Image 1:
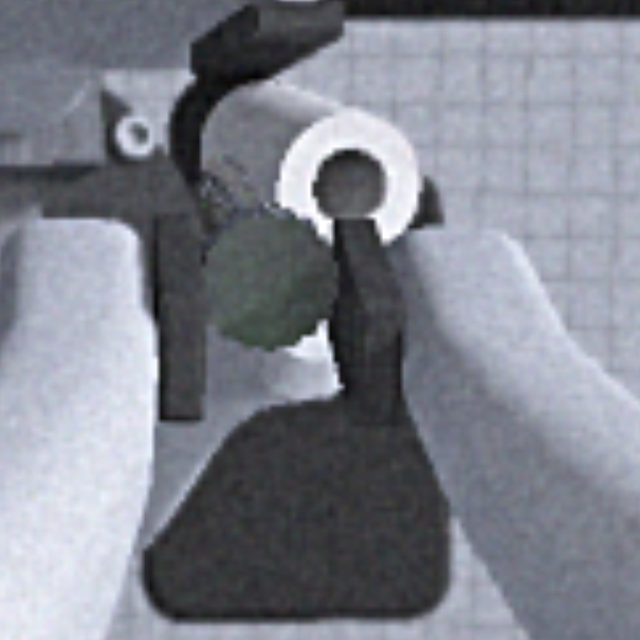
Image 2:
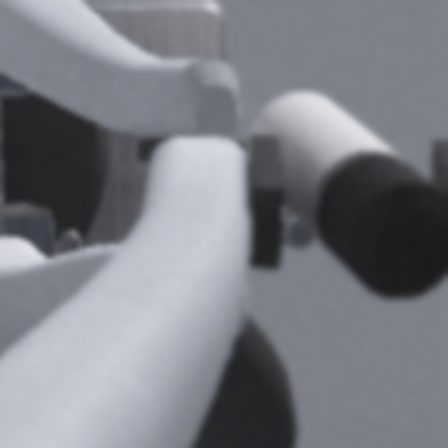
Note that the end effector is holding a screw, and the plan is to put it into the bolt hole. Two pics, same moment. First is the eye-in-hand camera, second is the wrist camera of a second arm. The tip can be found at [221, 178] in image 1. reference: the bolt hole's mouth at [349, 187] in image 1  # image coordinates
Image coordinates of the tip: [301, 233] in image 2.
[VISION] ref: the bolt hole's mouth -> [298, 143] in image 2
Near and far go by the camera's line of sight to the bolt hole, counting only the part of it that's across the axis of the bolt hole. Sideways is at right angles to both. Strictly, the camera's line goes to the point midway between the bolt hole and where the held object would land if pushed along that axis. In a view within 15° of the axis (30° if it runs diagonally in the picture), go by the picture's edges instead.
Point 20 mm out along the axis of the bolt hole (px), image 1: [465, 240]
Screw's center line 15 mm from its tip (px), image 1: [246, 233]
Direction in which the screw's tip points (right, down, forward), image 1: [-0.05, -0.28, 0.96]
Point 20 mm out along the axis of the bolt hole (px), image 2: [237, 88]
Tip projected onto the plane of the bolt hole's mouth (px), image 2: [302, 234]
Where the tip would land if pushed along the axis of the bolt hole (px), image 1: [219, 177]

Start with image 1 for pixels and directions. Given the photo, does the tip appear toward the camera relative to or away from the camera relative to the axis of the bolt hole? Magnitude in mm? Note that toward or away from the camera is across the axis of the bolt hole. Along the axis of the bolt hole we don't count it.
7.6 mm toward

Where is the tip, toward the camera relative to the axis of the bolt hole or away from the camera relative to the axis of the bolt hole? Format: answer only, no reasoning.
Toward

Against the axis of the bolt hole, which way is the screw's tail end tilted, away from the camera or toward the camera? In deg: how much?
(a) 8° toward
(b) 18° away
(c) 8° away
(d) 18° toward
a

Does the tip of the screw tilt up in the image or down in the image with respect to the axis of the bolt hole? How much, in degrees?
7° up

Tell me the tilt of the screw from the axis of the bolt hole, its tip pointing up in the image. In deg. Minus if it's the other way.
7
